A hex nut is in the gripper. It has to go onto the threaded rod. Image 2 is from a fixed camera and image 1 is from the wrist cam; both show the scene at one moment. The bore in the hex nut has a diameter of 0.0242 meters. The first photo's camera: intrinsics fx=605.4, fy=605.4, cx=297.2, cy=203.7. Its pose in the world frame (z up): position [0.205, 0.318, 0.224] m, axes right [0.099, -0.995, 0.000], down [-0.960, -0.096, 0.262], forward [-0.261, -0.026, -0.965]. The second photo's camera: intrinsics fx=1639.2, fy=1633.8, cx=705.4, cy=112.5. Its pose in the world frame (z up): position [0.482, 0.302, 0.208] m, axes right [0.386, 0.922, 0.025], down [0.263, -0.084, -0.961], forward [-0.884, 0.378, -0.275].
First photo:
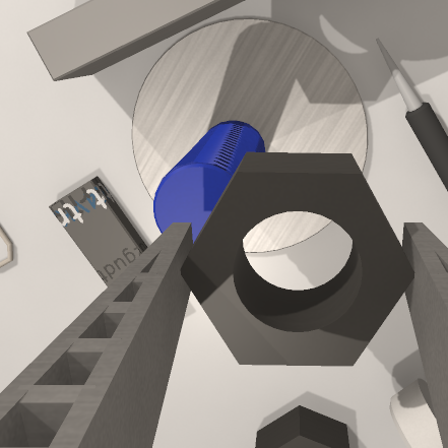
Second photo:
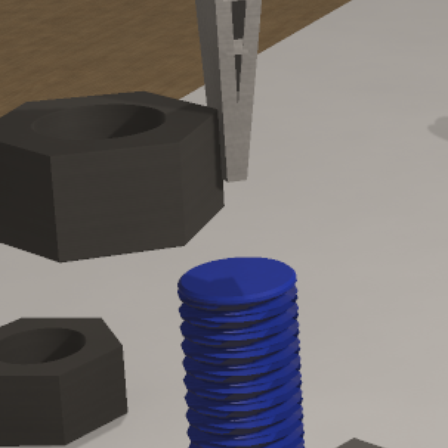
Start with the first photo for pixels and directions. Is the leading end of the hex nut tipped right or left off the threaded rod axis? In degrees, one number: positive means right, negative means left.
0
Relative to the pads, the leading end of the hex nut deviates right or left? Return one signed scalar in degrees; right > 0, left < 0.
0
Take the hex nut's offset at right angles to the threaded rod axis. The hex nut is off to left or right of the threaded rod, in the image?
Right
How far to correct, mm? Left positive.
23 mm
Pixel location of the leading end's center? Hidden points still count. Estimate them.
[297, 239]
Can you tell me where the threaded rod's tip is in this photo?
[200, 211]
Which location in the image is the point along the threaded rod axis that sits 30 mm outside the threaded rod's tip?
[176, 253]
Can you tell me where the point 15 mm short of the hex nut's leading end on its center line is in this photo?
[297, 263]
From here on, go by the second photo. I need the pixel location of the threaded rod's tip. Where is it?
[237, 276]
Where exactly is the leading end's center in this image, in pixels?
[107, 222]
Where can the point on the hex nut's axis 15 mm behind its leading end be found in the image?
[101, 148]
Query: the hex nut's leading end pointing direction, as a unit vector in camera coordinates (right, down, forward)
[-0.03, 0.96, 0.28]
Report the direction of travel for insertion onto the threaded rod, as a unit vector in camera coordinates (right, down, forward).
[-0.03, 0.96, 0.27]
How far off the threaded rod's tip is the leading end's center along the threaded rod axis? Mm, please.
14 mm
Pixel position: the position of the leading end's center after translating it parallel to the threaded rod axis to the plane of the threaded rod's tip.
[113, 290]
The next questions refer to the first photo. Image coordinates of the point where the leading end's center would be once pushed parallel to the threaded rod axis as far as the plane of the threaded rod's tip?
[297, 220]
